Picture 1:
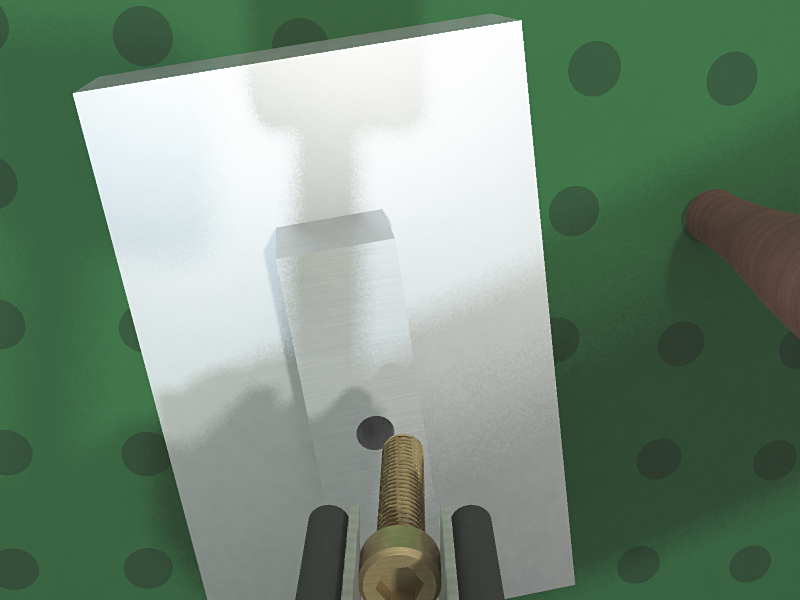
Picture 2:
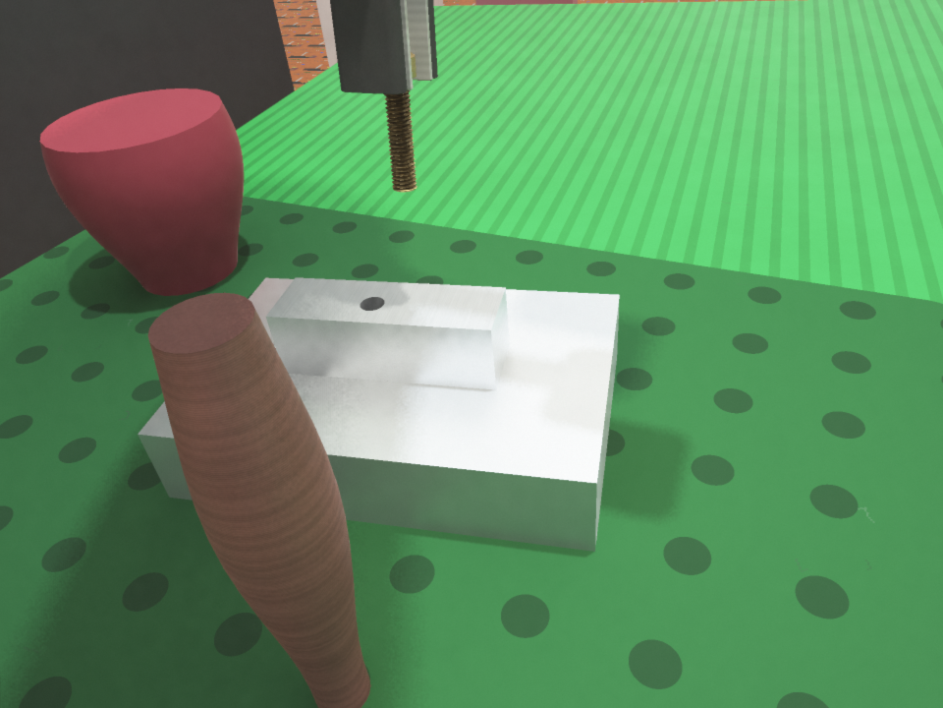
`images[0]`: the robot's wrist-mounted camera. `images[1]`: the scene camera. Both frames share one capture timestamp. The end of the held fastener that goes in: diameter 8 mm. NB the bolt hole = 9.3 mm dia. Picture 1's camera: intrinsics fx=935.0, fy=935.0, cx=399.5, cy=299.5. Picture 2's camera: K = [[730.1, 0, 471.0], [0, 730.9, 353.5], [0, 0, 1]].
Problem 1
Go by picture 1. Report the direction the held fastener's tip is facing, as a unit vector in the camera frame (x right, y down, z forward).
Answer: [0.01, -0.33, 0.94]
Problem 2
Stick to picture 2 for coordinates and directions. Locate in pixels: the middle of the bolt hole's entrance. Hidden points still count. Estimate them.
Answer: (372, 303)
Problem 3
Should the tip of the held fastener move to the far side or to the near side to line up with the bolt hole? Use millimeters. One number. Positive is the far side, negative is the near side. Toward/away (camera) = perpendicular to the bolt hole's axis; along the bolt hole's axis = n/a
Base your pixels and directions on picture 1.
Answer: 21.0
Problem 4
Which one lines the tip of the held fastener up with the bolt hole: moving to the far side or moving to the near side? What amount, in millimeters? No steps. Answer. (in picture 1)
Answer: far side, 21.0 mm
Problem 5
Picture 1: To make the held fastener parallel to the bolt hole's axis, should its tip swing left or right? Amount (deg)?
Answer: left, 8 degrees
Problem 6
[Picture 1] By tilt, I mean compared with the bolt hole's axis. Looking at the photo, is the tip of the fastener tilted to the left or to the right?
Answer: To the right.
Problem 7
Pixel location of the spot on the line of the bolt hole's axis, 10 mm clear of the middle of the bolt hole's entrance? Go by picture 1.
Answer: (379, 453)
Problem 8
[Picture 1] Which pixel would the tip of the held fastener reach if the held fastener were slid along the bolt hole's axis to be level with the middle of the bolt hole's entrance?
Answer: (376, 351)
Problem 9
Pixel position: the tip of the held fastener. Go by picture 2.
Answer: (404, 188)
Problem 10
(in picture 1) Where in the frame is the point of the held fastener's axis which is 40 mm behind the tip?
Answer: (399, 583)
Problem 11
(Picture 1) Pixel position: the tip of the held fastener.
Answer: (402, 451)
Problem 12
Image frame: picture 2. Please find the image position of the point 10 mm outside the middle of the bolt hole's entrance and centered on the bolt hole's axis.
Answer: (367, 280)
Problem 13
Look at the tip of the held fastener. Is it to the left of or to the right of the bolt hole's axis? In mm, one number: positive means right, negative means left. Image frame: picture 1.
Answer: 4.8
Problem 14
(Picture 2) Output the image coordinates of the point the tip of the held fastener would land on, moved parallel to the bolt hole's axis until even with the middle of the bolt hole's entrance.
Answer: (424, 312)
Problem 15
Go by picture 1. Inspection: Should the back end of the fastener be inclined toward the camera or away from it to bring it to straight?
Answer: The back end should be inclined 2° away from the camera.
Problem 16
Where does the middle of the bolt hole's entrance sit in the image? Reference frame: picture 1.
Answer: (375, 433)
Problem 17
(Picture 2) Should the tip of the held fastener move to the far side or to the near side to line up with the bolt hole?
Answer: far side
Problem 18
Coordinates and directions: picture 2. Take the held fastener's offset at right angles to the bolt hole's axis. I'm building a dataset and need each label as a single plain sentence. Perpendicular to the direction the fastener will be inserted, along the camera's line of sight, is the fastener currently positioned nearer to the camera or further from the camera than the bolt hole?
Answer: It is positioned nearer to the camera.
